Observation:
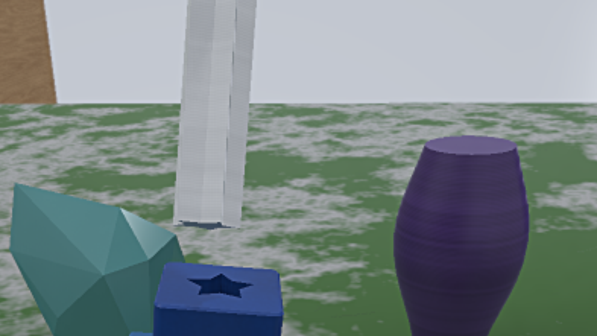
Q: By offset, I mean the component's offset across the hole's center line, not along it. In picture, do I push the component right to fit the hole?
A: Yes
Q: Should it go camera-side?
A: No.
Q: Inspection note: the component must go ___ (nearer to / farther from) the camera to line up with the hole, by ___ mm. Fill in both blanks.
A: Farther from, 4 mm
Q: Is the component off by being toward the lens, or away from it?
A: Toward the lens, 4 mm.
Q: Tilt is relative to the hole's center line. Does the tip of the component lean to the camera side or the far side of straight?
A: It leans to the camera side, by 23°.
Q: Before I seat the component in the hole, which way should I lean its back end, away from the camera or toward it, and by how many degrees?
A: Toward the camera, by 23 degrees.
